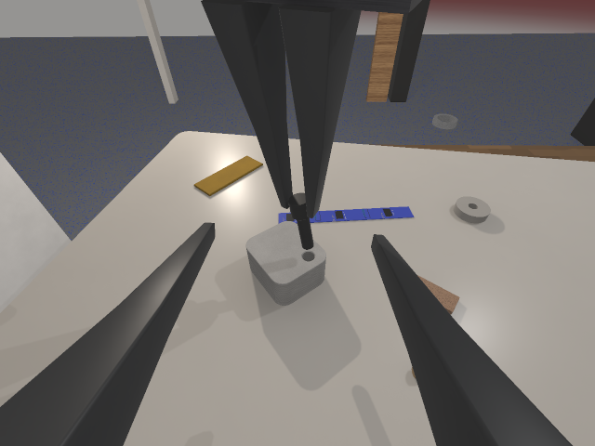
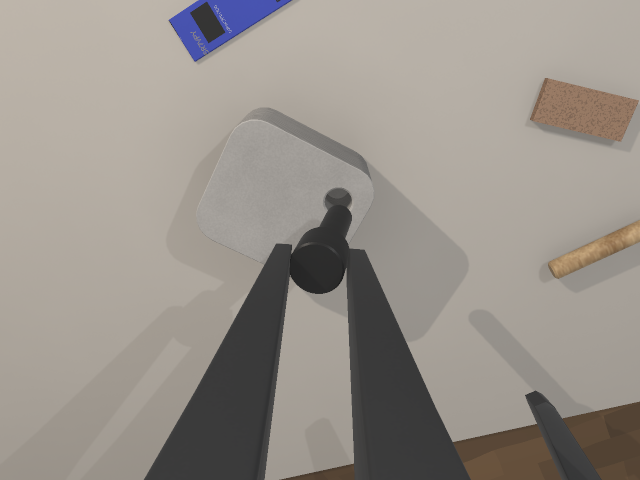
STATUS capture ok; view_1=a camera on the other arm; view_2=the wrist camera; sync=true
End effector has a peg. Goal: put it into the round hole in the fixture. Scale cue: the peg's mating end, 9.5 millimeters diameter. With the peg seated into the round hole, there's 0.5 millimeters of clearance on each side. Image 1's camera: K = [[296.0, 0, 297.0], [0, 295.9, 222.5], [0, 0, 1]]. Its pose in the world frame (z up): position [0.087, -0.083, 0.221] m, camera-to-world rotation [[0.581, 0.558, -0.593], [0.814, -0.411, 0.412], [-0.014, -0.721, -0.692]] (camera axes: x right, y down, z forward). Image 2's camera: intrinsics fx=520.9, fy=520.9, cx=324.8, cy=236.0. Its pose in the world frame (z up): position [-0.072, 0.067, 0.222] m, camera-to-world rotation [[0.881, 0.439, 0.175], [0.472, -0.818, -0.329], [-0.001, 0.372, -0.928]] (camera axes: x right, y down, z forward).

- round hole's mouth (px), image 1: (308, 255)
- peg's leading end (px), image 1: (307, 245)
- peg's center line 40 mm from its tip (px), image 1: (300, 204)
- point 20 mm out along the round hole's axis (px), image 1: (308, 239)
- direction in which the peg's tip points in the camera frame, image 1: [0.16, 0.77, 0.62]
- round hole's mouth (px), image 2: (338, 202)
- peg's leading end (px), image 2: (338, 217)
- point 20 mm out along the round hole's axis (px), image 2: (339, 220)
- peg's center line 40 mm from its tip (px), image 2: (319, 261)
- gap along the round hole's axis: 14.0 mm
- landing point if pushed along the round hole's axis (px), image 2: (338, 205)
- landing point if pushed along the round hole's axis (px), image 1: (307, 256)

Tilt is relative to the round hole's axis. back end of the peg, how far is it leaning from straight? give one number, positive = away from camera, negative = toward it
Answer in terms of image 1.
+5°

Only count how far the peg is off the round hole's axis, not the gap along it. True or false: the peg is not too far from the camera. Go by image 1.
True

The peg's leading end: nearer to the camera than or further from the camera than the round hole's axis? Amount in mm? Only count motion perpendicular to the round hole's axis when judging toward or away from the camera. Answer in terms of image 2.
further, 1.2 mm

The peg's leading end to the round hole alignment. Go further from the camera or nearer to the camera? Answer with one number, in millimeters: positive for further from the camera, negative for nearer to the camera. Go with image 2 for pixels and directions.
-1.2
